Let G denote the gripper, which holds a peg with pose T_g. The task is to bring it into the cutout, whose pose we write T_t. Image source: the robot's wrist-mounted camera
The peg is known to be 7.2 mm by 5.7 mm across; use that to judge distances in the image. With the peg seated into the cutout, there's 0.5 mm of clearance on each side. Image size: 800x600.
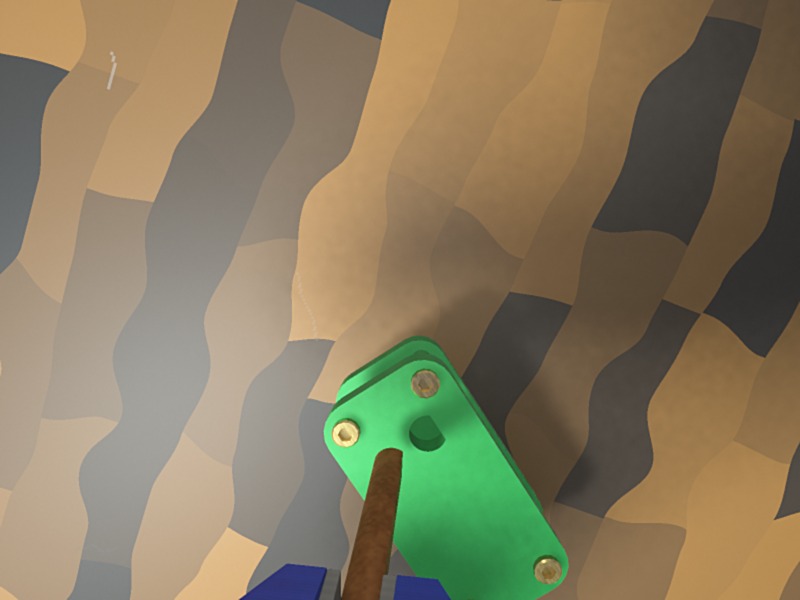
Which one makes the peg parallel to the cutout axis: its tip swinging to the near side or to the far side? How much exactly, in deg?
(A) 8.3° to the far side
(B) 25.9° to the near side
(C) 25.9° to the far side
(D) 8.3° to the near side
A
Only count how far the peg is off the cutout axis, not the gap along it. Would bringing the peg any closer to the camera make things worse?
No
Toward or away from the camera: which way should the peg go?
Toward the camera
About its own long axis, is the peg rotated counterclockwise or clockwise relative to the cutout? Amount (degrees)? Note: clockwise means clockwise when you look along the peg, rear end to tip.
35.4° clockwise
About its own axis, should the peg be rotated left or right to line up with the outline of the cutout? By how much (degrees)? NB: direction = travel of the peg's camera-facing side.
35.4° left
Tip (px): x=392, y=463
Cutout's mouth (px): x=427, y=433
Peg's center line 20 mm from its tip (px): x=379, y=535
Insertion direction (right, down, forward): [0.00, -0.13, 0.99]
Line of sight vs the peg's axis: 34.5°
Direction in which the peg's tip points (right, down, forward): [0.09, -0.27, 0.96]
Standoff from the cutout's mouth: 8.9 mm
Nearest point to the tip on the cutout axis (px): x=430, y=451
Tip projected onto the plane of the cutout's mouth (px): x=393, y=444
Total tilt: 9.8°
